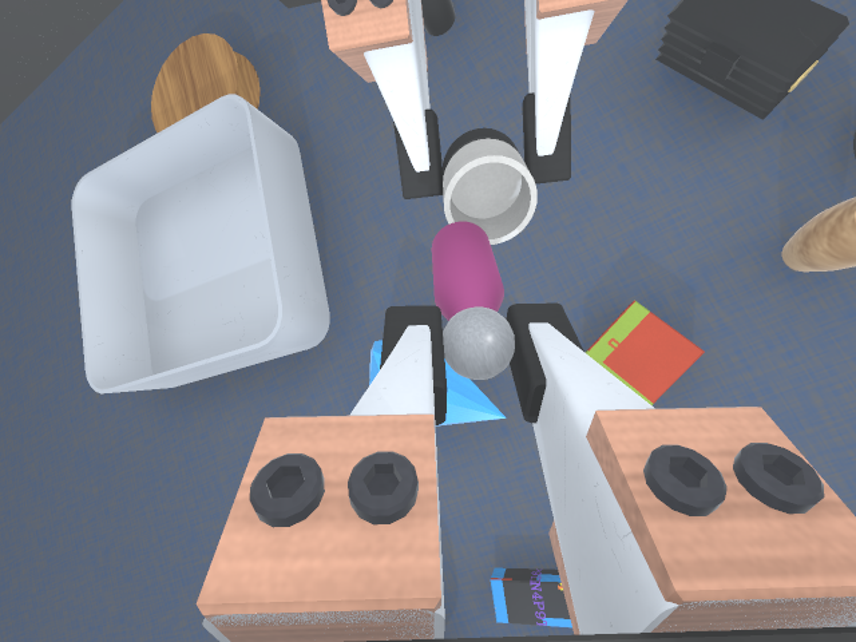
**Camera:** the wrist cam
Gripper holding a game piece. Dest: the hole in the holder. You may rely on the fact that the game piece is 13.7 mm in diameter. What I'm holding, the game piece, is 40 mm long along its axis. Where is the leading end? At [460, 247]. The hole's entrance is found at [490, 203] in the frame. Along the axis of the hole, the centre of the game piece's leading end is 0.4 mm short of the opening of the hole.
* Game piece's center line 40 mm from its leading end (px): [482, 367]
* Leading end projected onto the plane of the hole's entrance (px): [460, 246]
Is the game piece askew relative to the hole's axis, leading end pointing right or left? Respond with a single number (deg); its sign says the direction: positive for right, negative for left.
-2
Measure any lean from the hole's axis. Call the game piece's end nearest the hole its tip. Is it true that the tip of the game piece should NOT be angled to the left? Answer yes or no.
yes
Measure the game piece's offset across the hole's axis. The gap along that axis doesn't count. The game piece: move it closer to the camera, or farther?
Closer
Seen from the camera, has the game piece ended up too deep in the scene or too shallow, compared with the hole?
Too deep
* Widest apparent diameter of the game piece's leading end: 54 px
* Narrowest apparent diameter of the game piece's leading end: 48 px
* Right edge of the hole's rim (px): [530, 194]
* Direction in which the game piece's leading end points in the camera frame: [-0.02, -0.61, 0.79]
